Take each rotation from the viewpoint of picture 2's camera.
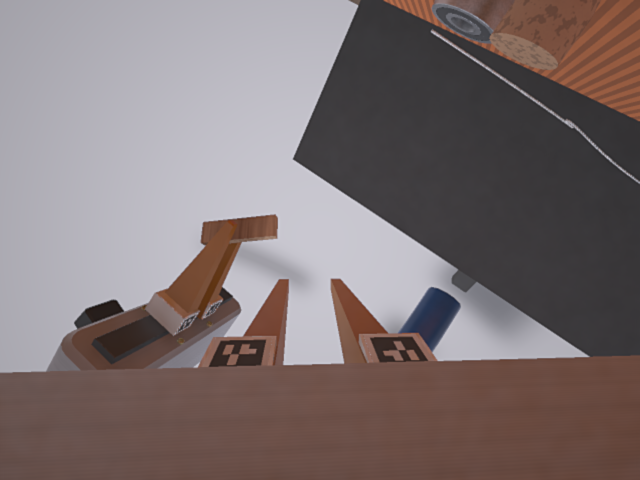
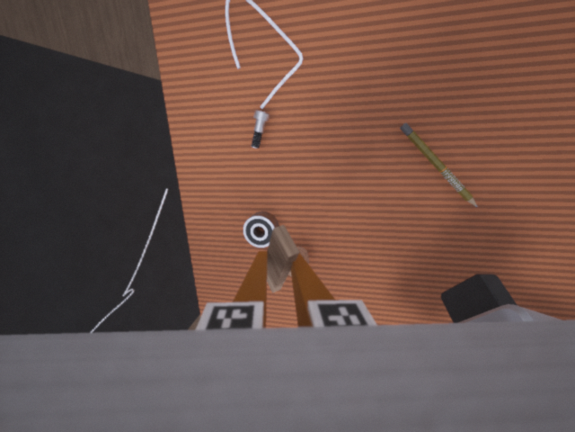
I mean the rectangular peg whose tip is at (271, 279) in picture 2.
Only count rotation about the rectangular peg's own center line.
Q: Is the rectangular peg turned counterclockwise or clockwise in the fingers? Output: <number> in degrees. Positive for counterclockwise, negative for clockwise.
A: 26

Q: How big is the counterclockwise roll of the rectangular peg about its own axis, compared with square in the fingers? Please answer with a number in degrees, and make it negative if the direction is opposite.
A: 26
